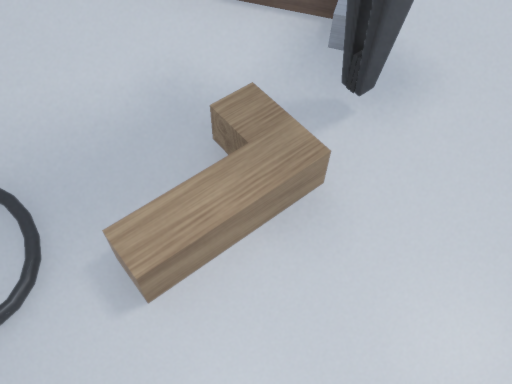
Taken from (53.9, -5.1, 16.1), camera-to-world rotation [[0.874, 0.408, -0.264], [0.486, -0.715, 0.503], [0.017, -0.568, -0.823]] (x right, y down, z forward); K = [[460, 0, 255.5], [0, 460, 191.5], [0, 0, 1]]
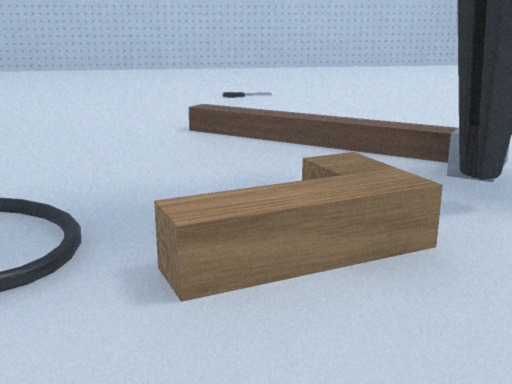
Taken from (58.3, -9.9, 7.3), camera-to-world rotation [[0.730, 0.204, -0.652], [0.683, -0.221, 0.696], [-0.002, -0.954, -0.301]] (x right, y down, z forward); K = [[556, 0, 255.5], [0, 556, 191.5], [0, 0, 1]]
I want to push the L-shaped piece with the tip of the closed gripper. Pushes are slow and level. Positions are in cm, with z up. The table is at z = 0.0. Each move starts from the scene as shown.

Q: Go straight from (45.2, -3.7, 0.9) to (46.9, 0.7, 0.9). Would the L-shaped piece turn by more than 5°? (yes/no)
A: no

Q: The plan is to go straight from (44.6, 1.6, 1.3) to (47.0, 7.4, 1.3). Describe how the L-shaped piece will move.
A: It slides, and turns clockwise by about 15° (seen from above).

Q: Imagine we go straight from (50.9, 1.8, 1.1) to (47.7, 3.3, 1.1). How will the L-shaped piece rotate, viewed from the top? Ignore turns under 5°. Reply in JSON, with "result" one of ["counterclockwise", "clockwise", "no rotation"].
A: {"result": "clockwise"}

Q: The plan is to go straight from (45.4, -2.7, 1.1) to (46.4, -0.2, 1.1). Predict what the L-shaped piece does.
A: It slides along with almost no turn.

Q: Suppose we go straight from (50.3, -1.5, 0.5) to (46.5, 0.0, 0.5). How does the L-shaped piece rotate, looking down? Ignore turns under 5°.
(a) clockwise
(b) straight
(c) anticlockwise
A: a

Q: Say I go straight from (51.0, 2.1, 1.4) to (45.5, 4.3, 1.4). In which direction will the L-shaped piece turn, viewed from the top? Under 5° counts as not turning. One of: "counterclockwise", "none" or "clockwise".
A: clockwise

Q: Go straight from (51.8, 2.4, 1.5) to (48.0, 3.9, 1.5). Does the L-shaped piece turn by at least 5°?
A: No.

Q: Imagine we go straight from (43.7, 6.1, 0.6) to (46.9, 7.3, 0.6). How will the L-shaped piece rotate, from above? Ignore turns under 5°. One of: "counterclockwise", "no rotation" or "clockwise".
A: clockwise
